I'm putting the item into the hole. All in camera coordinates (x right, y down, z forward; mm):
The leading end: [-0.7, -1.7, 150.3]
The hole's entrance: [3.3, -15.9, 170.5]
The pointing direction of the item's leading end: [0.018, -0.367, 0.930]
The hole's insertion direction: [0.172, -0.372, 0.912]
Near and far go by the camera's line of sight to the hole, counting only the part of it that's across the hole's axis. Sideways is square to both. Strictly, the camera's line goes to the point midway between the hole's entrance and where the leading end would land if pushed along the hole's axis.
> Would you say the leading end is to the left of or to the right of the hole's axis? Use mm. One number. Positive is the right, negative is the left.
2.5

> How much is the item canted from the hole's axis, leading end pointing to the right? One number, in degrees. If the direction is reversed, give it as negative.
-7.7

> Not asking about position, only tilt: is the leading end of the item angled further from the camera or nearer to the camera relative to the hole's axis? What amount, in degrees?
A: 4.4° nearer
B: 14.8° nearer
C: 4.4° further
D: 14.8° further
C

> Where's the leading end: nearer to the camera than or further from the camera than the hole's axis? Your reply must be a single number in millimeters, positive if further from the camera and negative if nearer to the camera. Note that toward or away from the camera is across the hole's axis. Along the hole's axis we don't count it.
4.9
